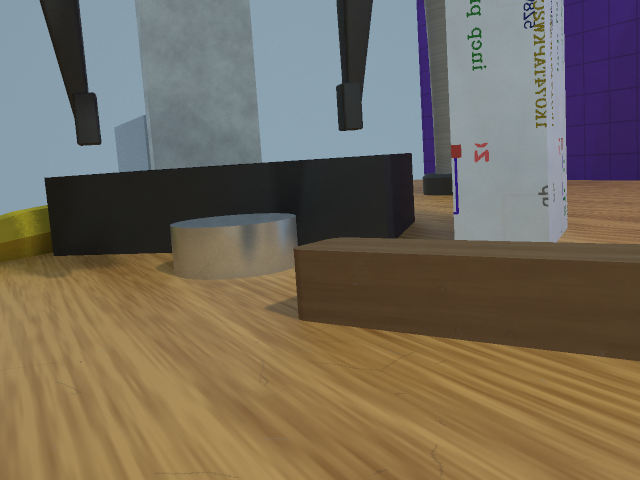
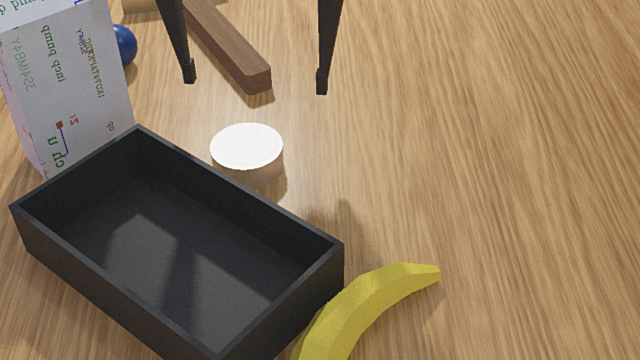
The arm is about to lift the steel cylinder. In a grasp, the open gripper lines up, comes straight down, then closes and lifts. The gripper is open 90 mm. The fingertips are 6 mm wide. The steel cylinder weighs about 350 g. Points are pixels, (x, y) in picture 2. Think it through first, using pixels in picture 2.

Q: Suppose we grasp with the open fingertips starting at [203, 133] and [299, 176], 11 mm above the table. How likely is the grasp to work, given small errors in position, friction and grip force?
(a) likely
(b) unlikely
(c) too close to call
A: Way in: clear.
The fingers overlap it by 10 mm from their tips.
Width at the pads: 52 mm
Once gripped, the pads press on it head-on.
Weight: about 350 g
Center of mass: [247, 155], 2 mm horizontally from the middle of where it's gripped
The pads can hold that.
Answer: a
